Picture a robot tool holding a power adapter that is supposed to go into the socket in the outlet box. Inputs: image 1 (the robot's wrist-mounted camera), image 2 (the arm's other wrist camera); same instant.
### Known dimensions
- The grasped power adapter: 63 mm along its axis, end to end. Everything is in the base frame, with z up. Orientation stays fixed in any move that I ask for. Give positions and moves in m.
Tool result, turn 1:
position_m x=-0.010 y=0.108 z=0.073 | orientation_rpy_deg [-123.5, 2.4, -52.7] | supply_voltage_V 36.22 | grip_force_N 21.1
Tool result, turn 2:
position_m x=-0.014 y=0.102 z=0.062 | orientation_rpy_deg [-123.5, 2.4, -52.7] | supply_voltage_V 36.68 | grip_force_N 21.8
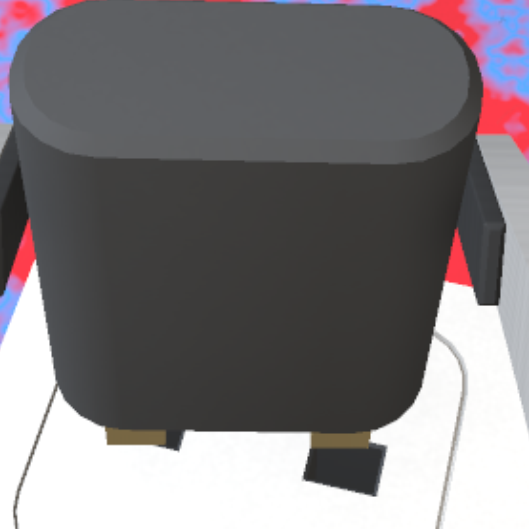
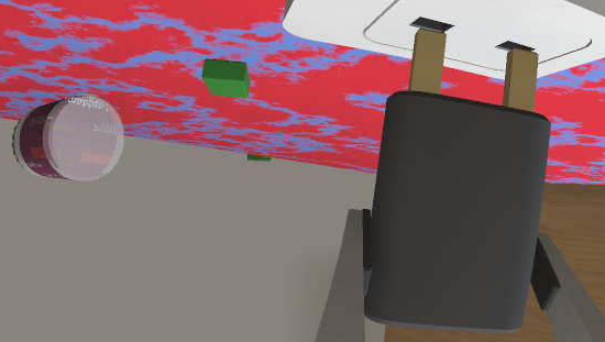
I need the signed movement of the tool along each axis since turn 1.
x=-0.004 y=-0.006 z=-0.011
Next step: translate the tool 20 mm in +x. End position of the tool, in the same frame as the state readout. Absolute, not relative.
x=0.006 y=0.102 z=0.062
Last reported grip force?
21.8 N
